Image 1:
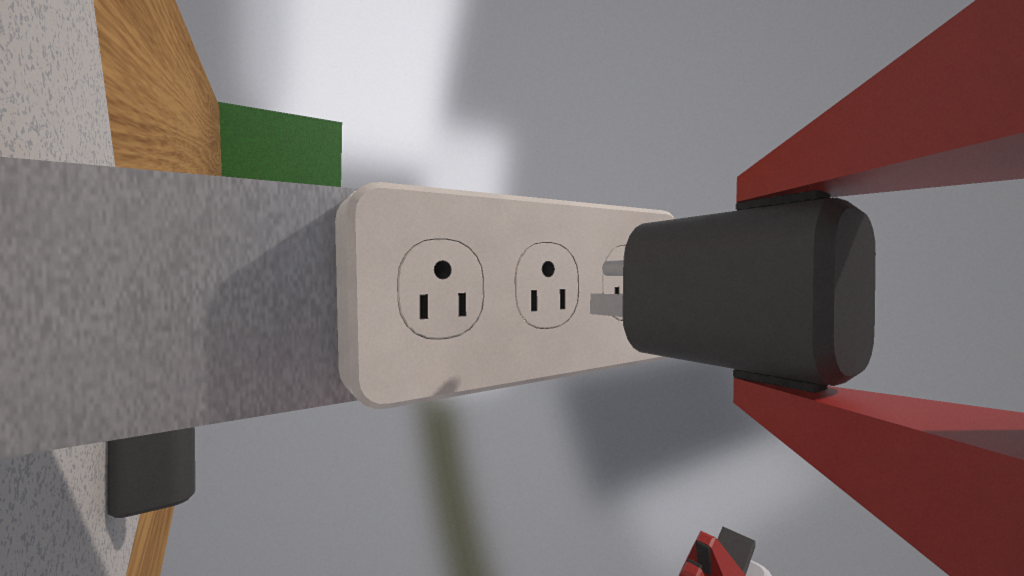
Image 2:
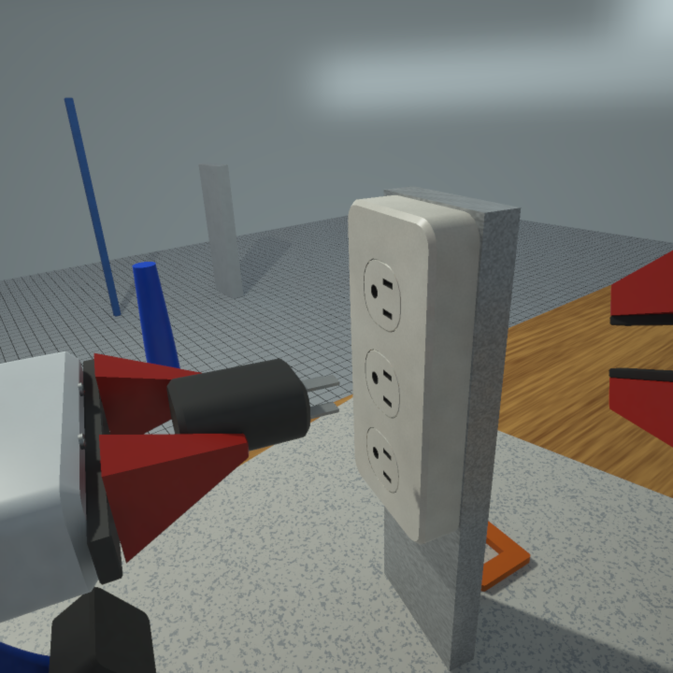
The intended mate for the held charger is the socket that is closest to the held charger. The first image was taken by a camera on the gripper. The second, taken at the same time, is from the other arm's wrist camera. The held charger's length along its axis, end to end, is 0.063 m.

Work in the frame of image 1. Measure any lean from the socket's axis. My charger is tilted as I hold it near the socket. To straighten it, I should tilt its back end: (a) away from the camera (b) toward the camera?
b

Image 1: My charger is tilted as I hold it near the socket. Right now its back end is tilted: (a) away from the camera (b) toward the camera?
a

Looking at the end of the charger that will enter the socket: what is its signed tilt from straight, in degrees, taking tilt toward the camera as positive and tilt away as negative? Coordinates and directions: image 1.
1.9°

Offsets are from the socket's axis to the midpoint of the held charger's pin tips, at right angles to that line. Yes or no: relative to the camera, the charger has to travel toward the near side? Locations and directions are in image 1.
Yes

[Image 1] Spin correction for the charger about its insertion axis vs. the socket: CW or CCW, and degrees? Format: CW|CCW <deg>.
CCW 2.4

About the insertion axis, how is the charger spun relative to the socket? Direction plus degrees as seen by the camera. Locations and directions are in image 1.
CW 2.4°
